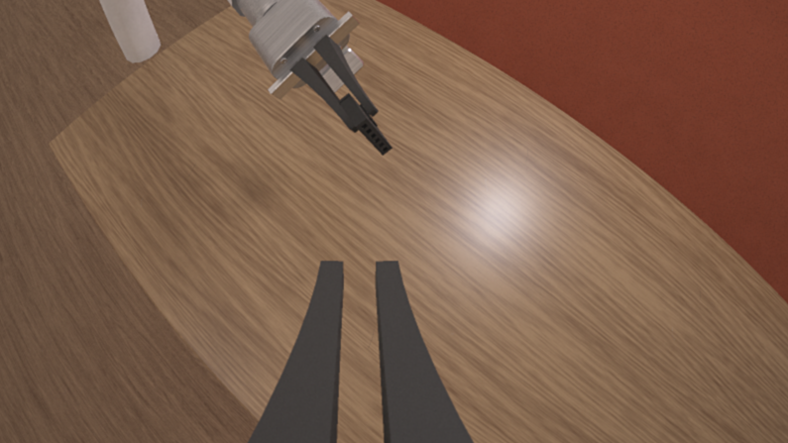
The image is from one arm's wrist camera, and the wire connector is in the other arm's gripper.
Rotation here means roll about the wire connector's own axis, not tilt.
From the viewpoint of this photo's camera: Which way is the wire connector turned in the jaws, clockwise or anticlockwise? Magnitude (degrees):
6° clockwise
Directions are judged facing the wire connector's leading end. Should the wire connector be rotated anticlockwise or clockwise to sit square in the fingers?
Anticlockwise
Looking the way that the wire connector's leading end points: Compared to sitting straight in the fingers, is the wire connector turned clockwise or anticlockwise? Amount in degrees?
6° anticlockwise
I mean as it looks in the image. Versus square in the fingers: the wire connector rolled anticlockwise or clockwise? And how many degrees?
6° clockwise
